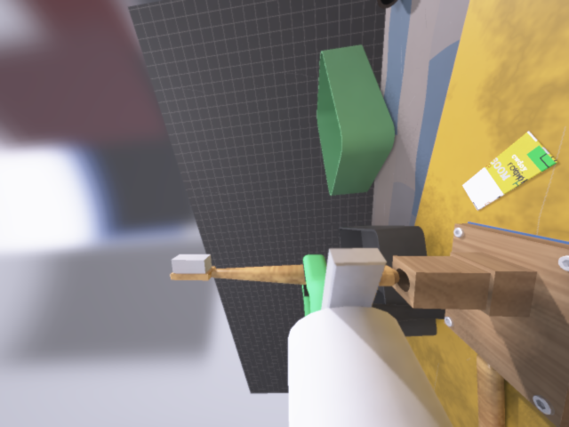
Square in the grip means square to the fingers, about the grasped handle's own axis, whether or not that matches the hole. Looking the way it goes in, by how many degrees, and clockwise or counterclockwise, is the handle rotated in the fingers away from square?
It's rotated 19° counterclockwise away from square.
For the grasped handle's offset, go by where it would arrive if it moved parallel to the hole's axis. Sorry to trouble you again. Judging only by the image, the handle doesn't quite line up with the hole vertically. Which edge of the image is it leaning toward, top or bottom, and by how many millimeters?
Top, 2 mm
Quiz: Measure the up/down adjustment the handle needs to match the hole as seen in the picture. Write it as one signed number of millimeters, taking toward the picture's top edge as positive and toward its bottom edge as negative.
-2 mm
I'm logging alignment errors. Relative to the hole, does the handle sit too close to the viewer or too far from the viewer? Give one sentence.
It sits too far from the viewer.
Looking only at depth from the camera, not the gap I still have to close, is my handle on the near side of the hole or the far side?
It's on the far side.
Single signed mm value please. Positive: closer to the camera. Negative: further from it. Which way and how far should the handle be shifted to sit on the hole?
4
